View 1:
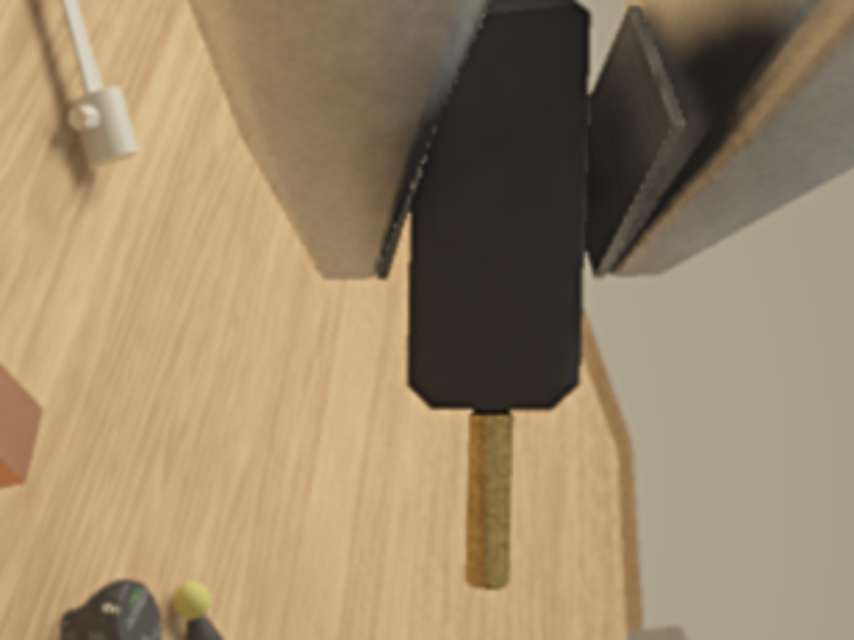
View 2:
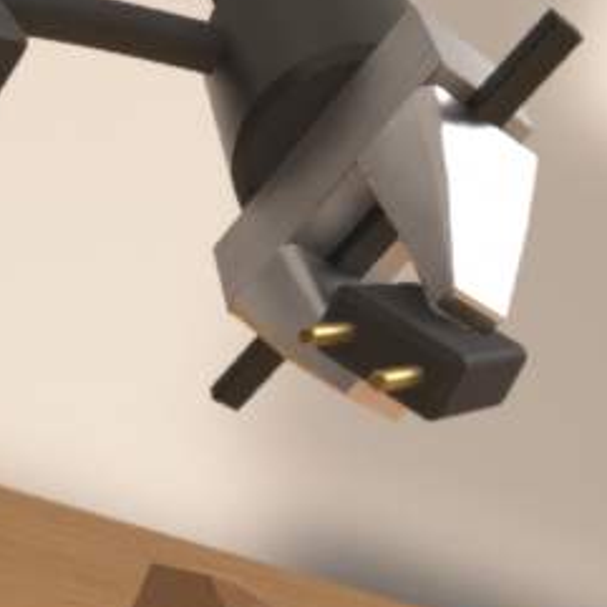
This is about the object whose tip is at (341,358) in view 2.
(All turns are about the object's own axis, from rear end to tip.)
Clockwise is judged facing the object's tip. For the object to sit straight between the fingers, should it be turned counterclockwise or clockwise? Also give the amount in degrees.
clockwise, 19 degrees
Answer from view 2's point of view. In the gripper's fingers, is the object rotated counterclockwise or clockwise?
counterclockwise
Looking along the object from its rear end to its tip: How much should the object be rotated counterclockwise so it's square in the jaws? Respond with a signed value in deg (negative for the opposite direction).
19
